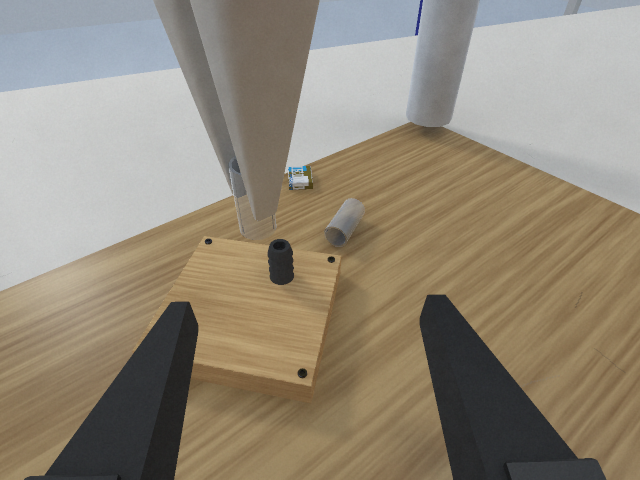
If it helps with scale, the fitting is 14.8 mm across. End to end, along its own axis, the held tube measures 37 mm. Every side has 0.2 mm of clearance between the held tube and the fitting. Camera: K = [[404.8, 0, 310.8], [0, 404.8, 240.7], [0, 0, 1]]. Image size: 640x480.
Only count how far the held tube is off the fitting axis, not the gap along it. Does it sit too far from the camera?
No.

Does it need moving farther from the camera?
Yes.

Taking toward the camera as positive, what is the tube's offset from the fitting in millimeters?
16.3 mm

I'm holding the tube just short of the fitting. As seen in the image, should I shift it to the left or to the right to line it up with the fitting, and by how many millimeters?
To the right, 10.1 mm

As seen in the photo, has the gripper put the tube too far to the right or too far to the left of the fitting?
It has put it too far to the left.
